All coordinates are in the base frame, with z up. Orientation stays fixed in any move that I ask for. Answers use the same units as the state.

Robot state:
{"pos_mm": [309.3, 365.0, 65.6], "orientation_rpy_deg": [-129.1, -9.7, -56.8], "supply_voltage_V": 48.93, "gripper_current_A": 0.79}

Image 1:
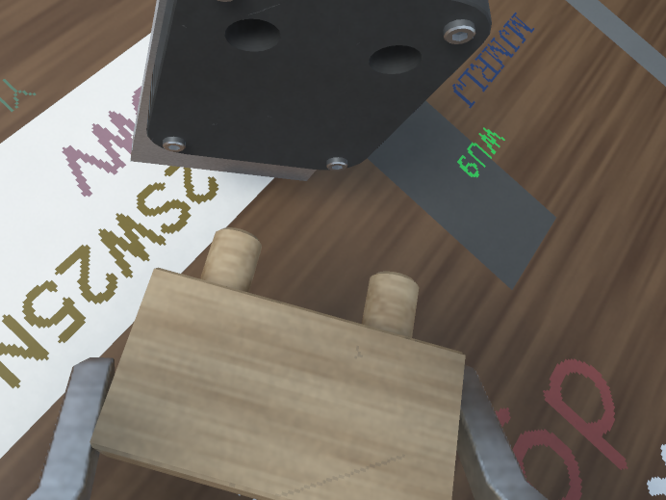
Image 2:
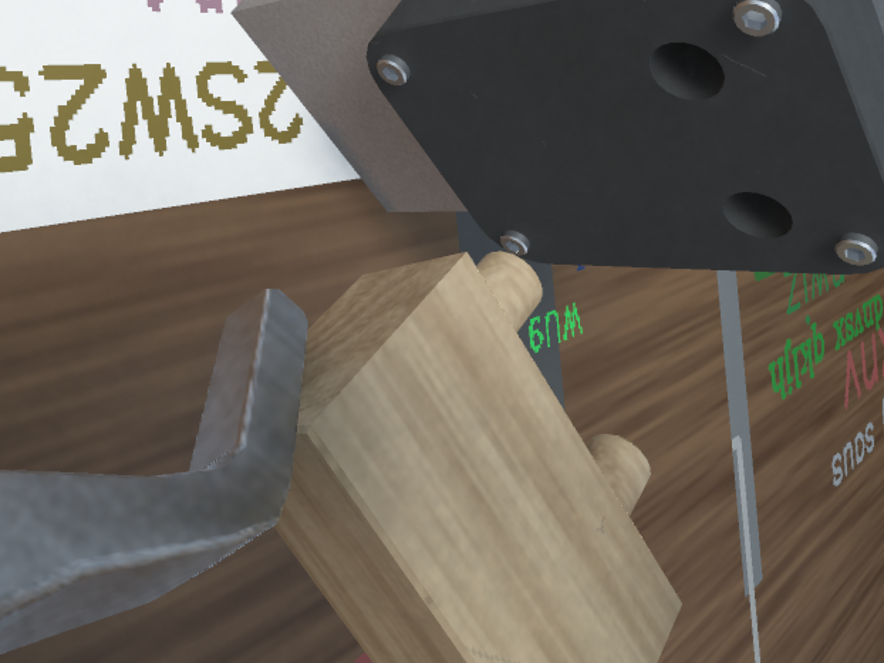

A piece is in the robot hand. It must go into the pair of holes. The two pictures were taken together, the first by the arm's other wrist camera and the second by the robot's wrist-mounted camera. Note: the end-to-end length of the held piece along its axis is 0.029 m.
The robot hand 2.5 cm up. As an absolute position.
[309.3, 365.0, 90.6]

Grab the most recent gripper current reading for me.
0.79 A
